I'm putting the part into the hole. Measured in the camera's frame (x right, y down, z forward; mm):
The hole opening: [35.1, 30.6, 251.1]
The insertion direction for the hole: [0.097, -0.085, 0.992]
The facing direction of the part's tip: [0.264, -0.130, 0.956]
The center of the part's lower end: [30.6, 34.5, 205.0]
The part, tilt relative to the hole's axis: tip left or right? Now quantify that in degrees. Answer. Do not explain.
10° right
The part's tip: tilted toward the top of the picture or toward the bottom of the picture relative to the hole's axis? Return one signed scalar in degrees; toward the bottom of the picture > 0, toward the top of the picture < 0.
-3
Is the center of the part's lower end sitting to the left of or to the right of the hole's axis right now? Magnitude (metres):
0.0000 m
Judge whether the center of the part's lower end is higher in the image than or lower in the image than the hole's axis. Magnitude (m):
0.0001 m higher
